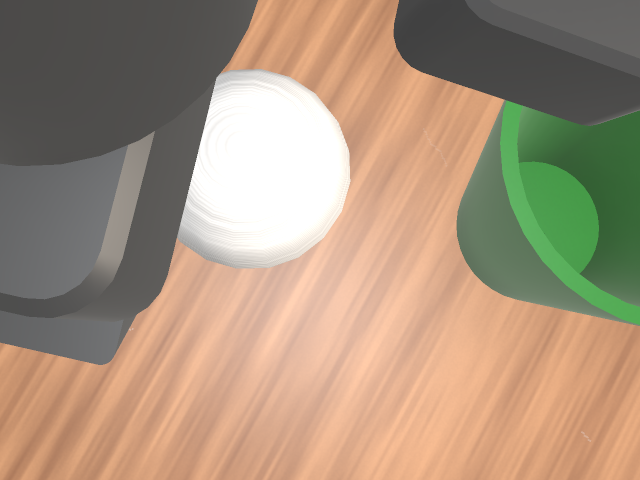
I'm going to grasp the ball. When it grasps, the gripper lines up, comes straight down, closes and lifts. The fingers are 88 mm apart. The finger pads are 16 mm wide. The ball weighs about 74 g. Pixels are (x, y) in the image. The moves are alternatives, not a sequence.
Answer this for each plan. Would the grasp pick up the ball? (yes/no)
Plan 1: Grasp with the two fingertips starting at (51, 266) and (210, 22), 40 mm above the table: no
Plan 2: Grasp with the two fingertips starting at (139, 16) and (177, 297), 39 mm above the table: no
